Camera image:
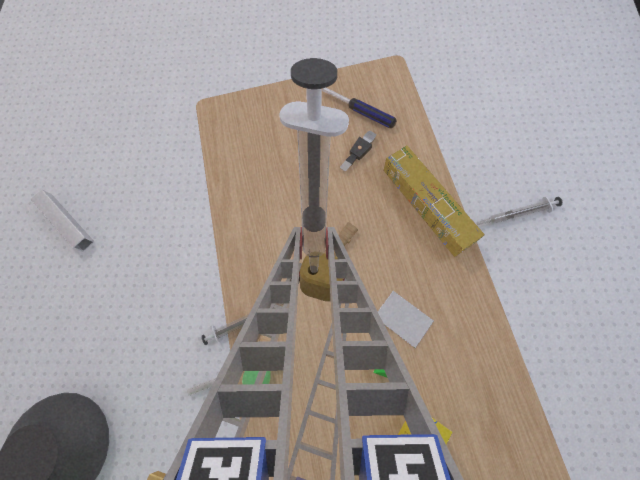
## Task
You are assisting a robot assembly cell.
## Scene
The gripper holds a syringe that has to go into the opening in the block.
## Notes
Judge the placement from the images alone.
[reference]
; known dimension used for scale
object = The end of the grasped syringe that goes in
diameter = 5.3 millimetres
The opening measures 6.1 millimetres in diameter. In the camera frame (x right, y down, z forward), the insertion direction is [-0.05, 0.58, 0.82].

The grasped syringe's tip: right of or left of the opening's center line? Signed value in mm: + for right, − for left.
0.6
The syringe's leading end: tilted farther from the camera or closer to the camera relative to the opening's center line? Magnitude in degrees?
0 deg
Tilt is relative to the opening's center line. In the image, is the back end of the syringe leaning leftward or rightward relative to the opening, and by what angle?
Leftward, 2°
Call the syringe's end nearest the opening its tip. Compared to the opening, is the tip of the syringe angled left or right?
Right.
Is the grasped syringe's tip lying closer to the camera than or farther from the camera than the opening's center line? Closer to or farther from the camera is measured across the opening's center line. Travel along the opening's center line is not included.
Closer
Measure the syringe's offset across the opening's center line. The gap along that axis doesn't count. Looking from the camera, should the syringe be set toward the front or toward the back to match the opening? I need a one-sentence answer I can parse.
It should be set toward the back.
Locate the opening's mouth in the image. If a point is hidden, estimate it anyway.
[312, 270]
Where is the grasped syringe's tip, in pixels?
[314, 269]
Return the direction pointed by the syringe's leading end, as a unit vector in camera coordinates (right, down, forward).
[-0.02, 0.58, 0.82]
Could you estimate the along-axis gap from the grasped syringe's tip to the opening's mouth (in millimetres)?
7.3 mm
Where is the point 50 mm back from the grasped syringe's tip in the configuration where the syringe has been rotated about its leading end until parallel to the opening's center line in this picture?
[317, 209]
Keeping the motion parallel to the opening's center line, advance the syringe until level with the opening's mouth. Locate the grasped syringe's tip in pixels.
[313, 275]
